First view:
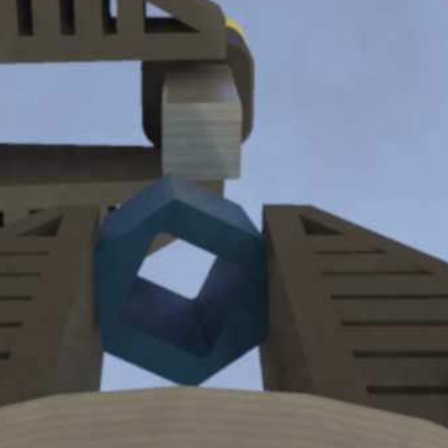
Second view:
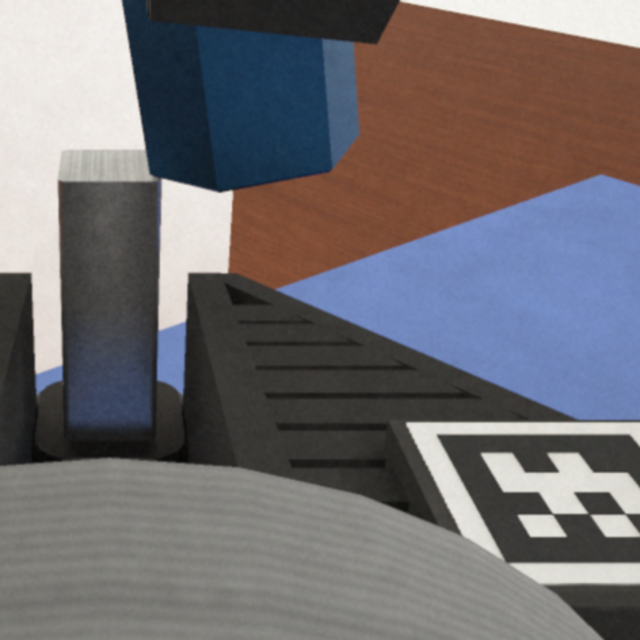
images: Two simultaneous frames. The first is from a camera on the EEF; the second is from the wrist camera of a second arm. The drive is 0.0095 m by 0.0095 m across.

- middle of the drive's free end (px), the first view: [201, 142]
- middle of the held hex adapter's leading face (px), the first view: [175, 249]
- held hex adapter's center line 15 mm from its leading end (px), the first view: [179, 274]
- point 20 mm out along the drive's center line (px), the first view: [206, 189]
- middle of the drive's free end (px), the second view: [109, 164]
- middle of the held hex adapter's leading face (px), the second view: [254, 157]
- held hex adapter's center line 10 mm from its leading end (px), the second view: [242, 45]
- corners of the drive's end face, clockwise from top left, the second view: [61, 149], [157, 149], [162, 181], [57, 181]
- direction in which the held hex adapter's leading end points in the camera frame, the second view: [0.17, 0.89, 0.42]
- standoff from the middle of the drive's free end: 1.7 mm
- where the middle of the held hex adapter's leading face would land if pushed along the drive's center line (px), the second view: [253, 175]
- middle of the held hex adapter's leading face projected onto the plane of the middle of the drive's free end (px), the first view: [175, 244]
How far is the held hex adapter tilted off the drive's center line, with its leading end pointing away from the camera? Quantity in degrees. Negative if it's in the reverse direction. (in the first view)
10
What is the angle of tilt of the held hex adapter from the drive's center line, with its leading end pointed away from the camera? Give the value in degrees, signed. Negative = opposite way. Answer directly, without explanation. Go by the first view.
10
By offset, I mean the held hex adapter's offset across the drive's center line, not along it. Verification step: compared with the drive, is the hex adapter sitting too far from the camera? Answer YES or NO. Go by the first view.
YES
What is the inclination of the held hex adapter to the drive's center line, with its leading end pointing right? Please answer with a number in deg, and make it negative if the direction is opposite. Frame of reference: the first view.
-2
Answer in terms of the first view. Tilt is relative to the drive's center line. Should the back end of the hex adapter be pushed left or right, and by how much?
Left, 2°
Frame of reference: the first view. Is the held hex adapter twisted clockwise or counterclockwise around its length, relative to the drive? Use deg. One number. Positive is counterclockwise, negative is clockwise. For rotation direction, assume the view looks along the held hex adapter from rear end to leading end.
-26
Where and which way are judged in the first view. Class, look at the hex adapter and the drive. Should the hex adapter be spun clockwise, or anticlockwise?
anticlockwise
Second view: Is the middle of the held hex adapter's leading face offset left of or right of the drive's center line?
right
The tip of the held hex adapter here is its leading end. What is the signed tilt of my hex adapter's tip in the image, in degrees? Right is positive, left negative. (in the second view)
10°
